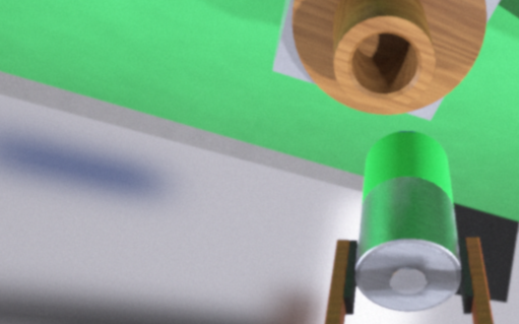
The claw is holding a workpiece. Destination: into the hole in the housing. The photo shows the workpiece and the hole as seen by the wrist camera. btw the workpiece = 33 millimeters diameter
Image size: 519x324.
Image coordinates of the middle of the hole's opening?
(385, 67)

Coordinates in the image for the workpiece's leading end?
(406, 167)

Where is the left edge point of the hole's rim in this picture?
(352, 72)

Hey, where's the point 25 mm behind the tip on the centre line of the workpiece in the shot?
(407, 206)

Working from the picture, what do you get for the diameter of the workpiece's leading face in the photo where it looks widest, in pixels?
82

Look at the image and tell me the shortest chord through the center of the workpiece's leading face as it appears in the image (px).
69

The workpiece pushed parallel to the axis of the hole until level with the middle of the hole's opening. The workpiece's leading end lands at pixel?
(391, 60)

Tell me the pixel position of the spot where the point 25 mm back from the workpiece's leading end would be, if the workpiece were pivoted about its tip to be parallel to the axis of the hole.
(413, 213)

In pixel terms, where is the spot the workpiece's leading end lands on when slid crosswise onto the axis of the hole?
(398, 173)

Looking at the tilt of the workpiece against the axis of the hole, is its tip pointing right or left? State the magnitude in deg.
4.3° right

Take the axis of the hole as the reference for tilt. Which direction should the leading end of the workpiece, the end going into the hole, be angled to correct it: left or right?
left

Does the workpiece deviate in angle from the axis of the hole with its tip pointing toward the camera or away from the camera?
Away

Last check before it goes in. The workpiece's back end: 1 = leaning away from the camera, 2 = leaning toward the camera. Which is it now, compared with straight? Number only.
2

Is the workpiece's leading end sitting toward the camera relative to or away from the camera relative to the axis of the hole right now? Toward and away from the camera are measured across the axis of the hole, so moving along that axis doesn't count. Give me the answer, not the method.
Toward

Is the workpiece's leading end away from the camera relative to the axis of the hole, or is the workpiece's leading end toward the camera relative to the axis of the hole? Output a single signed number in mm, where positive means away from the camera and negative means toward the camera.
-3.1
